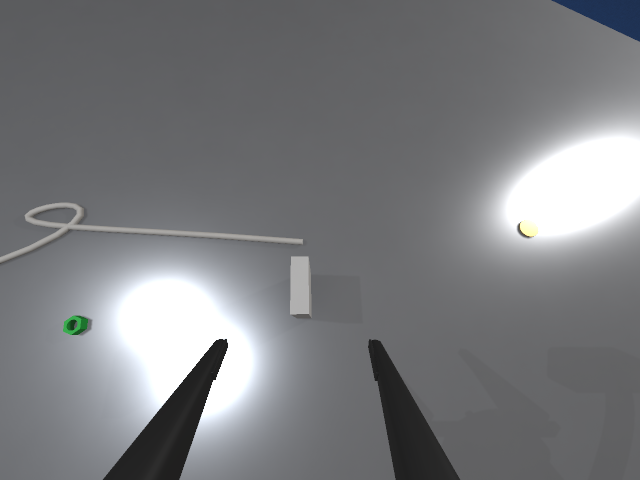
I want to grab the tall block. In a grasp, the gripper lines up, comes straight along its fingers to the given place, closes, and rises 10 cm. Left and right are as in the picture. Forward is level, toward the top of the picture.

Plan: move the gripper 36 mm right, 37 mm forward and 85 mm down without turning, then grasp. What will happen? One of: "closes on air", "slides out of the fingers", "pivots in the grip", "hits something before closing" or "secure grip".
hits something before closing
